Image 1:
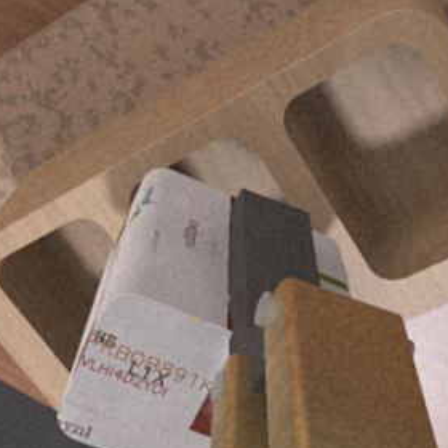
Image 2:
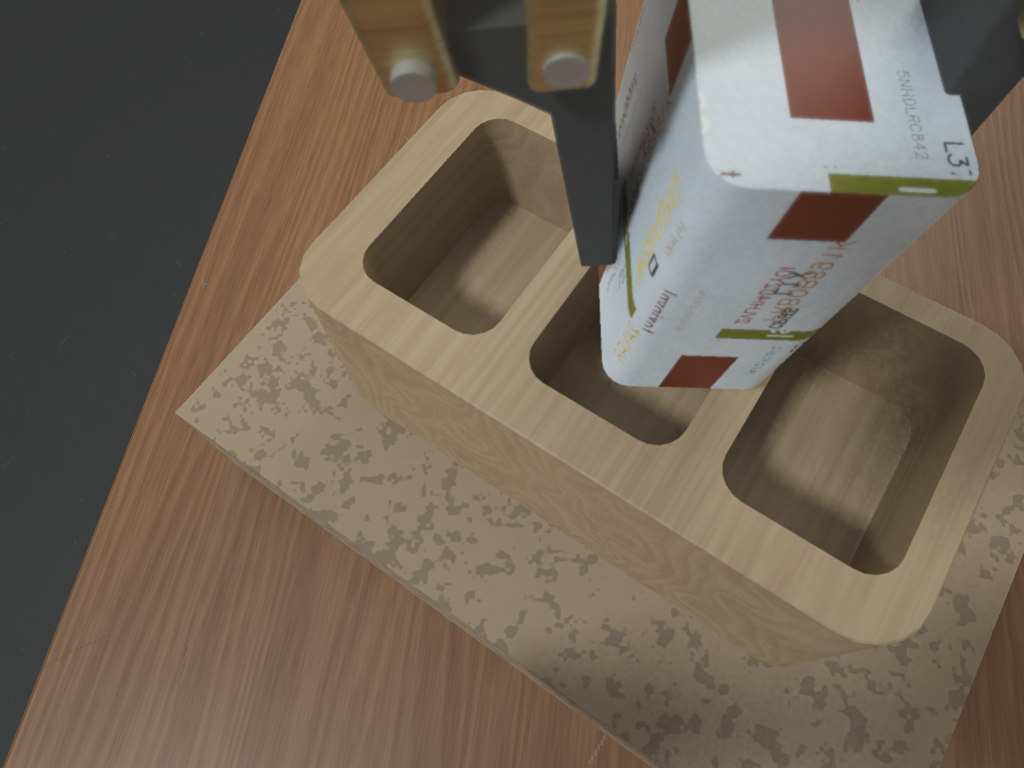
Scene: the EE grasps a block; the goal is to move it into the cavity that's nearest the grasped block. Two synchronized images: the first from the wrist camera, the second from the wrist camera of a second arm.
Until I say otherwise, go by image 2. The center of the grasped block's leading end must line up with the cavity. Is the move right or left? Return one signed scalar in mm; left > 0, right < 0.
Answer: 1
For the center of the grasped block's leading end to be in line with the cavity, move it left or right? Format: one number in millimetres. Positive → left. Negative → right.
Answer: 1
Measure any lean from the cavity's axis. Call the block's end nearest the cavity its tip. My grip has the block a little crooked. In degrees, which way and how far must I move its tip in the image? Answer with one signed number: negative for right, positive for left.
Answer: -7°
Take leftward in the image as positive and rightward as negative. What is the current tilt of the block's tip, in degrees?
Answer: 7°
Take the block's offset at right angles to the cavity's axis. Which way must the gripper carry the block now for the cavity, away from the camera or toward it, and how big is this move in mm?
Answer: Toward the camera, 3 mm.
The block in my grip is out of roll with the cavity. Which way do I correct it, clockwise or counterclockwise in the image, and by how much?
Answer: Clockwise, by 34°.
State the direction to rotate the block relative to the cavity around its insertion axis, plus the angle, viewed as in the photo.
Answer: clockwise, 34°
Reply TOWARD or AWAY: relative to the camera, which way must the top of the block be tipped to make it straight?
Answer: AWAY
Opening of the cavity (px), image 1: (237, 249)
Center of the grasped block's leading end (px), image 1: (224, 259)
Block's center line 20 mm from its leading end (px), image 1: (222, 301)
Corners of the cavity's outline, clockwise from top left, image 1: (118, 193), (240, 126), (351, 302), (234, 355)
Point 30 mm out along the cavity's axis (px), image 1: (221, 317)
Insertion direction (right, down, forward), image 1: [0.10, -0.46, 0.88]
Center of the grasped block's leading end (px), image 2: (676, 268)
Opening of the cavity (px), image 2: (657, 311)
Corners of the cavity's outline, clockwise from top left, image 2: (648, 188), (791, 259), (668, 458), (515, 366)
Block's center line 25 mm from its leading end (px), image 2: (720, 189)
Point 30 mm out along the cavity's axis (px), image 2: (685, 217)
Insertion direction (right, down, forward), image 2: [0.03, 0.43, 0.90]
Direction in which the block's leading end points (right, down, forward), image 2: [-0.07, 0.36, 0.93]
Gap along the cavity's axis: 11 mm
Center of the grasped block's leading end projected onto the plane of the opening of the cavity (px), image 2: (667, 298)
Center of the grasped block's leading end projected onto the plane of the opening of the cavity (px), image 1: (229, 237)
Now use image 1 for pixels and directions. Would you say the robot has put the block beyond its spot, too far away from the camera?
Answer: No
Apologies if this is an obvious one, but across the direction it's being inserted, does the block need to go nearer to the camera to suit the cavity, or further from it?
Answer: further
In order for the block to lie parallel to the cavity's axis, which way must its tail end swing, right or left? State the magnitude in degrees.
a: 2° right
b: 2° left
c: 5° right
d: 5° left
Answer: d
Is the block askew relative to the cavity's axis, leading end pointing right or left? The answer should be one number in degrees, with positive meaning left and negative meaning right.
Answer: 5
